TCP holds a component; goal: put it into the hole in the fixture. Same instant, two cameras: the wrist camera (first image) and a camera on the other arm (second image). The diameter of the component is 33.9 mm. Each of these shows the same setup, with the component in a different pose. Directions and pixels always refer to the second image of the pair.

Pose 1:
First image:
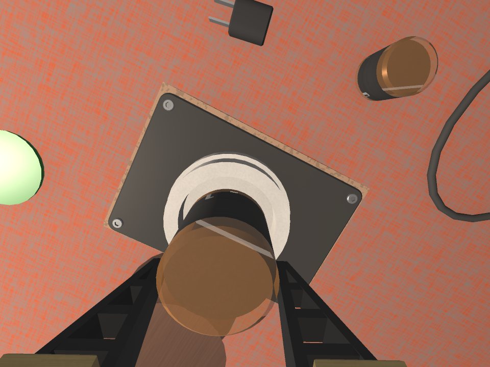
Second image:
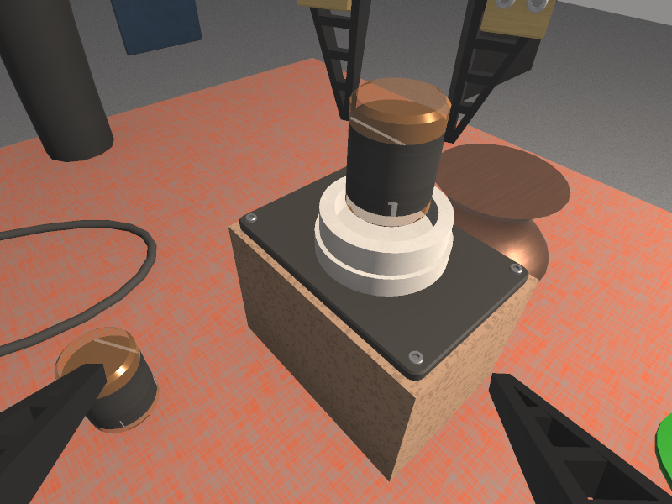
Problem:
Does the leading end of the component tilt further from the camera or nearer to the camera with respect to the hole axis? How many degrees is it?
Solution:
0 degrees

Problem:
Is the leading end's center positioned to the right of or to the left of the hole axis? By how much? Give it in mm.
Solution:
0.0 mm

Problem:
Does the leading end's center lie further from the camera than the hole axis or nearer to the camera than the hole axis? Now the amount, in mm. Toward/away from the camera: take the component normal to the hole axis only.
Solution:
0.0 mm

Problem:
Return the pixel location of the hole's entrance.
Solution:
(386, 206)

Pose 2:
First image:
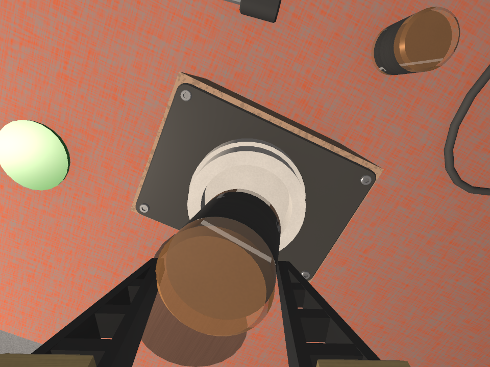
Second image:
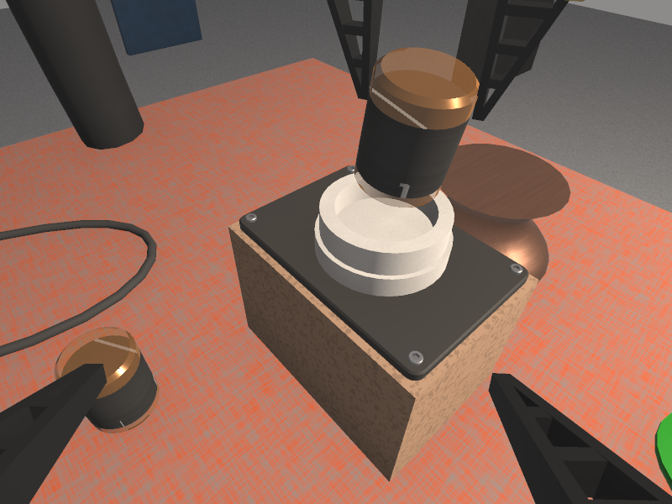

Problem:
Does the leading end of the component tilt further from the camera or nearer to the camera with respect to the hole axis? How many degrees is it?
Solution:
7 degrees further

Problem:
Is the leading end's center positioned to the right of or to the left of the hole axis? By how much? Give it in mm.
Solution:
2.5 mm right

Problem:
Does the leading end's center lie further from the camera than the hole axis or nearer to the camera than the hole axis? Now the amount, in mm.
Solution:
2.1 mm further

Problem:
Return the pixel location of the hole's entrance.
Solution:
(386, 206)

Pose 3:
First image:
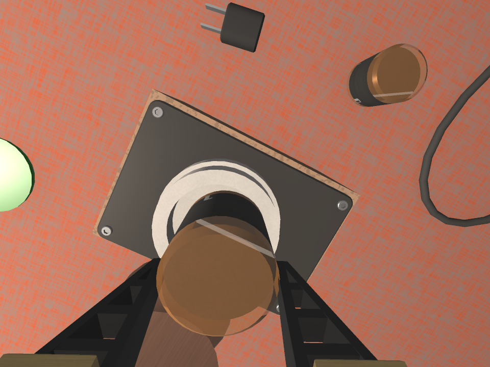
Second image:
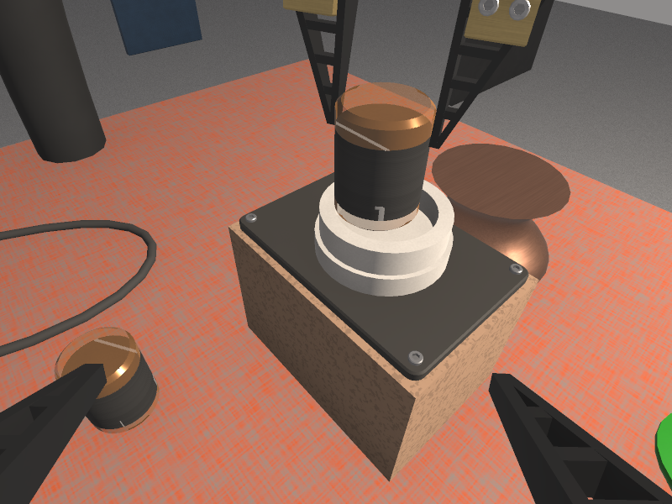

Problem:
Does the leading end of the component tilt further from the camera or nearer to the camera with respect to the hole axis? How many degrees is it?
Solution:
1 degree further

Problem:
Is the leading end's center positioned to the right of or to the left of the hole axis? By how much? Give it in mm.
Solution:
4.2 mm left

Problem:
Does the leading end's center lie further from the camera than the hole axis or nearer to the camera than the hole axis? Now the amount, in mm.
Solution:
1.3 mm nearer

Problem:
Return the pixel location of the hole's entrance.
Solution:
(386, 206)

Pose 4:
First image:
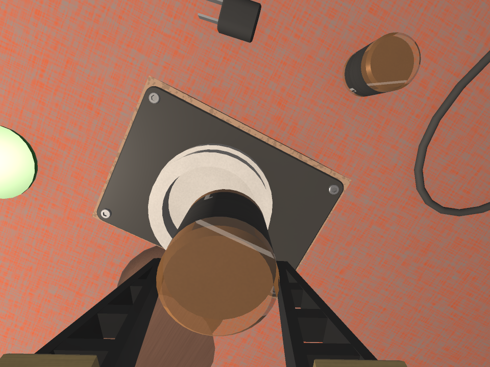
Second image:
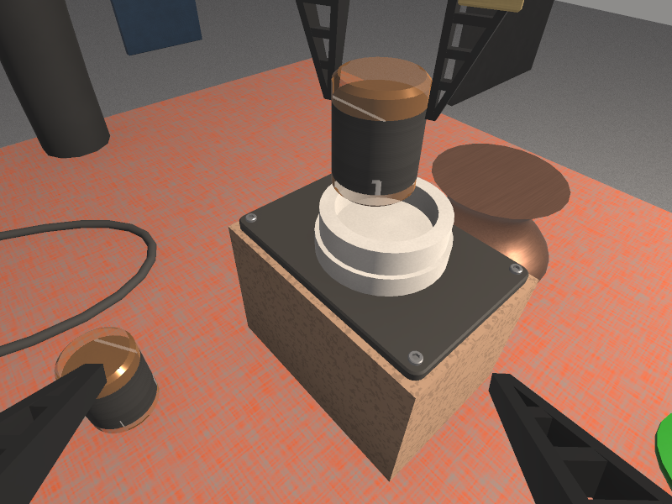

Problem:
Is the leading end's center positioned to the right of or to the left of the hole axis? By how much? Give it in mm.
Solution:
6.4 mm left

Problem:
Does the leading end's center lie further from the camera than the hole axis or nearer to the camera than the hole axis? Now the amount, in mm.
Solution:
5.2 mm further

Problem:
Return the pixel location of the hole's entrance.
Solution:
(386, 206)

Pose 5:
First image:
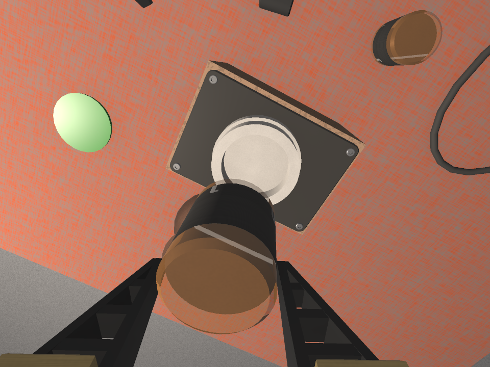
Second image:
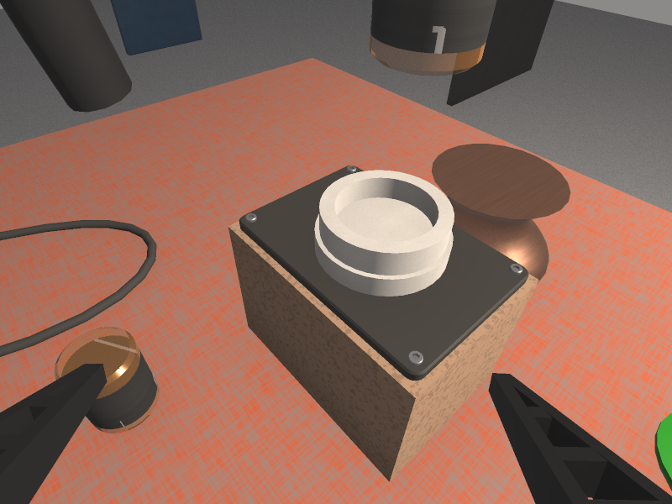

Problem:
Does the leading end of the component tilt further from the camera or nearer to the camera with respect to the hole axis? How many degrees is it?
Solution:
0 degrees

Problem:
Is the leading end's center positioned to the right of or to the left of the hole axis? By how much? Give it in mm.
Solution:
5.4 mm right

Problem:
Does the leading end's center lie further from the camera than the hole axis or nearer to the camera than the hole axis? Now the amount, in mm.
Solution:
1.6 mm nearer

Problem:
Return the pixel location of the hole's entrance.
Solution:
(386, 206)
